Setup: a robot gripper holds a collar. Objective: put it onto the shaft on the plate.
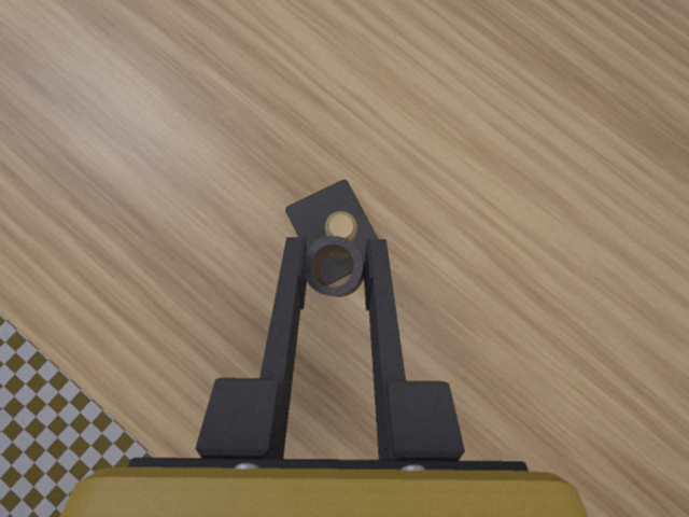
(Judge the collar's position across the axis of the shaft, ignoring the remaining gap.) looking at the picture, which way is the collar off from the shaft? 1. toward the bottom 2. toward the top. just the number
1
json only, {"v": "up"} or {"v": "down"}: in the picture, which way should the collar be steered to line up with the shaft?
{"v": "up"}
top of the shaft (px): (341, 226)
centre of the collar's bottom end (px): (339, 270)
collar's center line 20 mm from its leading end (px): (332, 265)
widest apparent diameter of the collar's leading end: 53 px
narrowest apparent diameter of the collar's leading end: 52 px
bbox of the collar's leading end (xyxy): [313, 244, 365, 297]
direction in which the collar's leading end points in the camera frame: [0.11, 0.13, 0.98]
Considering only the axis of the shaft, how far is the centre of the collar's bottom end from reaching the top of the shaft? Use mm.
Hard to tell from nearly end-on: about 0 to 15 mm. A side view would settle it.
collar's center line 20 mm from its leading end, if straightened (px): (339, 265)
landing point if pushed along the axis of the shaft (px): (339, 271)
